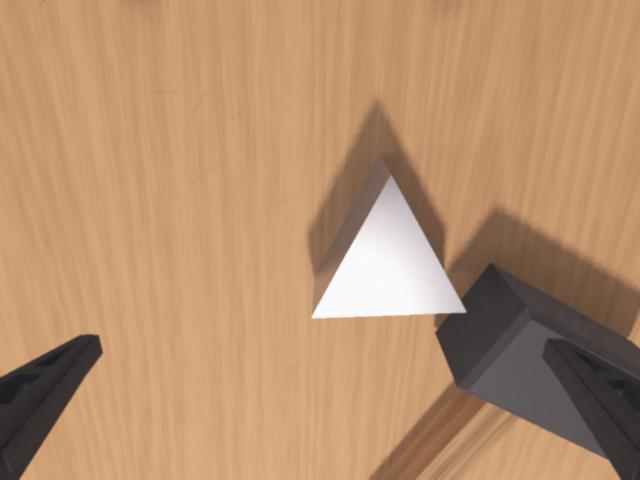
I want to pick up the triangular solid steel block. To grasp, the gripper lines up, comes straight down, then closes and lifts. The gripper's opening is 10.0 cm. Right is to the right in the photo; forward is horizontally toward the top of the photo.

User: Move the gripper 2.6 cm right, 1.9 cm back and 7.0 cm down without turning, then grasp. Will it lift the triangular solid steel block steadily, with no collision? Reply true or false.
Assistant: false
